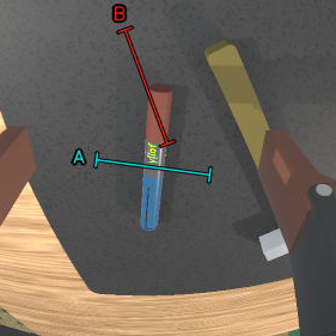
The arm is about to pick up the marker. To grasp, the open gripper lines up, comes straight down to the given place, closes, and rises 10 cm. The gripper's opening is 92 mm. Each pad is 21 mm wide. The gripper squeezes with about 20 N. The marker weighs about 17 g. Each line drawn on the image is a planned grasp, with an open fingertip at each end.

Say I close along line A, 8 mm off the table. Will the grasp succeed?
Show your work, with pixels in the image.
Open fingertips: (96, 159) and (209, 174)
Way in: clear.
The fingers overlap it by 8 mm from their tips.
Width at the pads: 16 mm
Once gripped, the pads press on it about 5° from head-on.
Weight: about 17 g
Center of mass: (153, 168), 0 mm horizontally from the middle of where it's gripped
The pads can hold that.
Answer: Yes.
